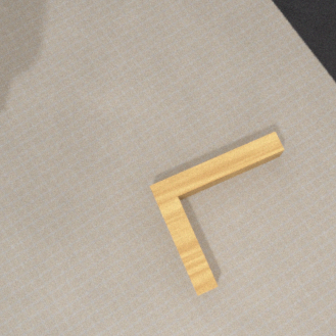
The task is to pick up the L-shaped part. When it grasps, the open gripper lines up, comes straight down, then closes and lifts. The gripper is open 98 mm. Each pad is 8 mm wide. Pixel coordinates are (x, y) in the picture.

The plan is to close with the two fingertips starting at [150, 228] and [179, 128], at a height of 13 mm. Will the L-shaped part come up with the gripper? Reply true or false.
false
